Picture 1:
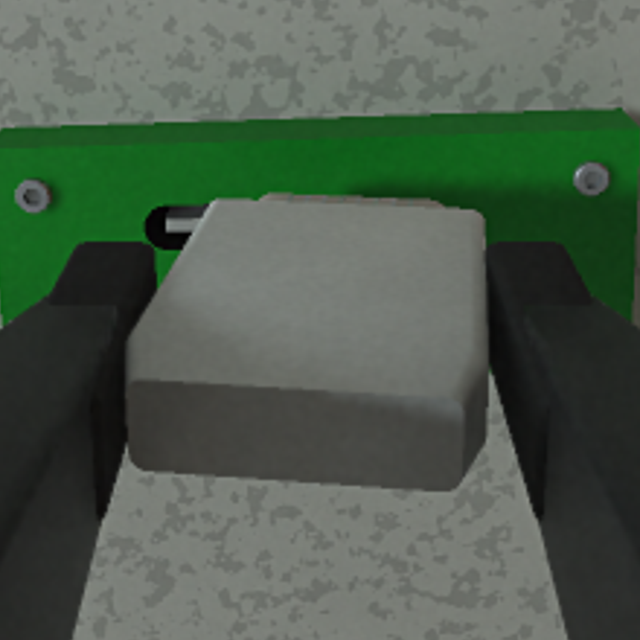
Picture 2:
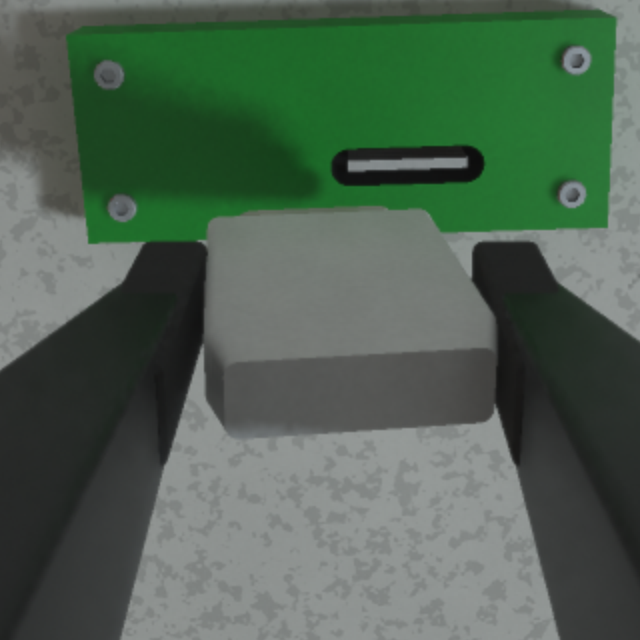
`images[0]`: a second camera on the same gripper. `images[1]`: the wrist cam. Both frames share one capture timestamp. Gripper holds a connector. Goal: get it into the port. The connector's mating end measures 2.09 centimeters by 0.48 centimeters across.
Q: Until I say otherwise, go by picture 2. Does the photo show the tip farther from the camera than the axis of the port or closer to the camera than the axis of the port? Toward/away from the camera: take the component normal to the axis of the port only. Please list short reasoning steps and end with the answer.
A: Picture 2: tip at (314, 225), port at (407, 165)
Picture 1: tip at (351, 217), port at (237, 225)
Let g be the gap along the axis, d the offset away from picture 2's camera, and s the offset to the right in picture 2
s ≈ -13.1 mm
In picture 2 it looks 4.7 mm out along the axis: 0.29 g + 0.94 d + 0.16 s = 4.7
In picture 1 it looks -3.0 mm out along the axis: 0.37 g - 0.9 d + 0.24 s = -3.0
Solving: g = 10.3 mm, d = 4.1 mm
=> farther
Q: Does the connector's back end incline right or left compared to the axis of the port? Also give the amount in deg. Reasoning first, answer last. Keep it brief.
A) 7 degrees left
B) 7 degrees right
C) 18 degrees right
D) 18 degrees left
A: Tip at (314, 225)
30 mm back along its center line: (343, 326)
If it were straight, that would be at (306, 328)
The difference has a component of 36.3 px right
At about 9.96 px/mm, that's 36.3 / 9.96 = 3.6 mm
Its back end leans asin(3.6 / 30) = 7° that way, so its tip points left
=> B
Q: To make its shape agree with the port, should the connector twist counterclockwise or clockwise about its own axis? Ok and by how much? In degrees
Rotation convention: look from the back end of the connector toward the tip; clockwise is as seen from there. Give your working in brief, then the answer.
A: Across its tip, its midline runs from (235, 228) to (392, 221)
Matched to the port, that would run from (235, 230) to (392, 219)
So it's rolled about 2° clockwise
=> counterclockwise, 2 degrees
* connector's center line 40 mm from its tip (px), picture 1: (298, 412)
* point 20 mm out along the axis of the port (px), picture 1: (224, 299)
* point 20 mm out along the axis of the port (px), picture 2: (419, 213)
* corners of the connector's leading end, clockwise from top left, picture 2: (234, 210), (392, 204), (392, 239), (235, 245)
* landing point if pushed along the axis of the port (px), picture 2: (316, 199)
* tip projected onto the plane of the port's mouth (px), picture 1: (349, 184)
